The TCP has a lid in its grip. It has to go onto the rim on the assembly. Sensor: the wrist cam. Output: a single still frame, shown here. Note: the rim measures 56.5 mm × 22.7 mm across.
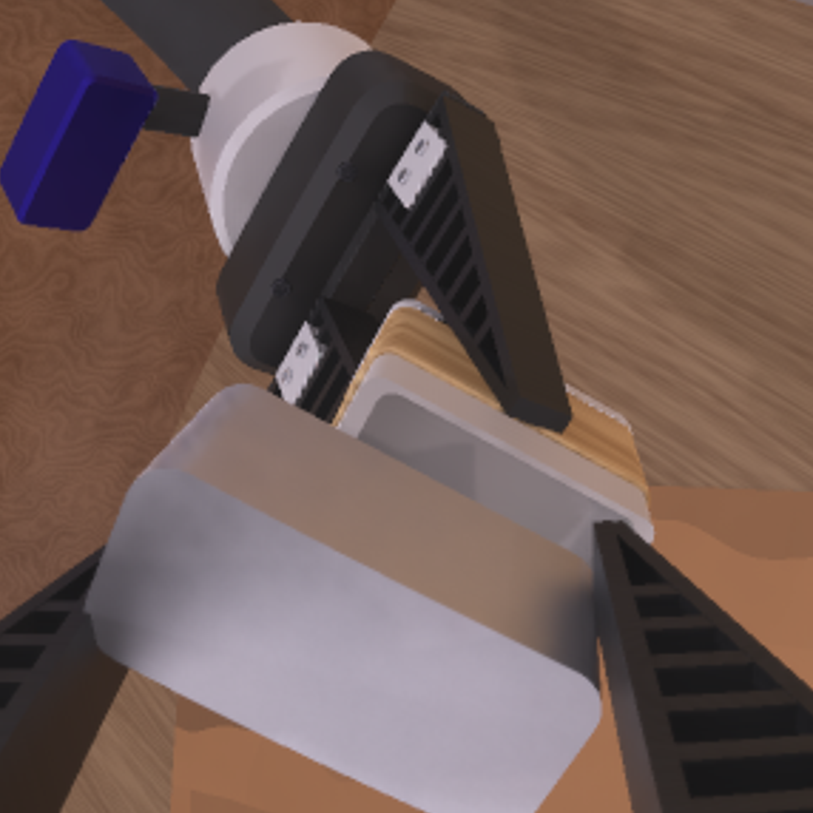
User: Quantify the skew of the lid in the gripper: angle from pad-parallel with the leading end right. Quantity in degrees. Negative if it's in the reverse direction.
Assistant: +4
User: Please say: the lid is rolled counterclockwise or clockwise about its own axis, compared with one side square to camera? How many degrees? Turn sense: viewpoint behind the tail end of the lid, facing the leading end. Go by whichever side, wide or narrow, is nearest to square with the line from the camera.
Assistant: clockwise, 8°
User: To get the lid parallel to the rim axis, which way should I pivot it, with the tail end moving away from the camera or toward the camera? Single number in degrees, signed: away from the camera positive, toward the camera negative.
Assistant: -1
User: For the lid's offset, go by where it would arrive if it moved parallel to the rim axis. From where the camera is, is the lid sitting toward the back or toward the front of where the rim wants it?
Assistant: front
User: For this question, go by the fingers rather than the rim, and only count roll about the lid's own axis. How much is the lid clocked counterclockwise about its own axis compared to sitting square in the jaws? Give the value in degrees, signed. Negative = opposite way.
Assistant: -30
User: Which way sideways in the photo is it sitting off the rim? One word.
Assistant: left
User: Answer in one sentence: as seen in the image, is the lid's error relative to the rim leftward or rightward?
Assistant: Its error is leftward.
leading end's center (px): (376, 550)
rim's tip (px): (486, 505)
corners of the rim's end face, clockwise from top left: (370, 369), (662, 528), (593, 628), (309, 482)
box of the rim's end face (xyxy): [309, 369, 662, 628]
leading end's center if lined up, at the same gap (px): (482, 579)
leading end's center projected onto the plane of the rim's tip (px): (395, 479)
